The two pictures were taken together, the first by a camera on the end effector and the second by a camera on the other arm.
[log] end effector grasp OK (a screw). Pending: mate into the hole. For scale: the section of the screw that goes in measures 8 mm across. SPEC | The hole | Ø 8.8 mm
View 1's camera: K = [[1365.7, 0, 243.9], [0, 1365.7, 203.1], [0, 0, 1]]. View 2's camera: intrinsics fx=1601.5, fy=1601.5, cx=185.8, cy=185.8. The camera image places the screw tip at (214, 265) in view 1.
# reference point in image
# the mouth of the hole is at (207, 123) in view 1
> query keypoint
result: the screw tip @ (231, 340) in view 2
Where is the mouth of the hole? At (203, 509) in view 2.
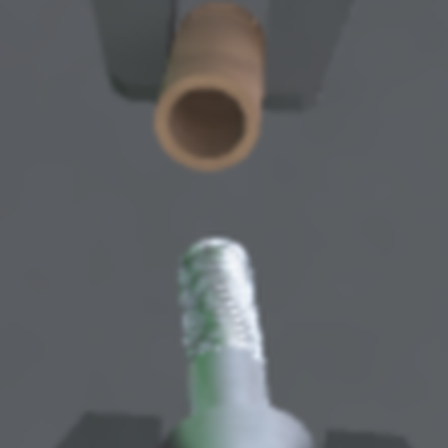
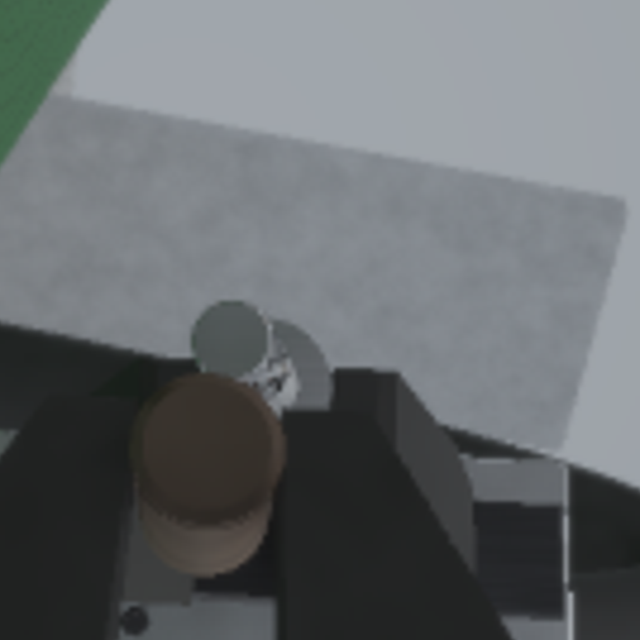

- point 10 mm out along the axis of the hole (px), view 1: (200, 162)
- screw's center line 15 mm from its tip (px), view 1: (223, 352)
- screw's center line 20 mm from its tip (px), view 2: (253, 370)
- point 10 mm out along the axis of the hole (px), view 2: (202, 529)
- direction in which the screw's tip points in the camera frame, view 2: [-0.14, -0.25, -0.96]
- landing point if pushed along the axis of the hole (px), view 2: (232, 332)
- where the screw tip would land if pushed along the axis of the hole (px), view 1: (215, 254)
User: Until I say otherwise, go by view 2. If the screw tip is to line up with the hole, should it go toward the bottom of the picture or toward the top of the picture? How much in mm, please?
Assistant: down, 16.3 mm
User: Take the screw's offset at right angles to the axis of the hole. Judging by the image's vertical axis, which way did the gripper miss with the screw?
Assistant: Up
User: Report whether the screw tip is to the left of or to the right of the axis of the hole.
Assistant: right
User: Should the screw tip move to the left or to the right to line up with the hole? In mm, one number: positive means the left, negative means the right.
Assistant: 2.7
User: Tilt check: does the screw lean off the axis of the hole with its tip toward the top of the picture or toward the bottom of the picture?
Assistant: down
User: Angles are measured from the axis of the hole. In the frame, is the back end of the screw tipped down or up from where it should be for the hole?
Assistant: up
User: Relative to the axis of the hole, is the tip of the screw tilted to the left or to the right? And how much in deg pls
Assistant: left, 8 deg
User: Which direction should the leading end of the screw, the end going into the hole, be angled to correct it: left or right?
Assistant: right
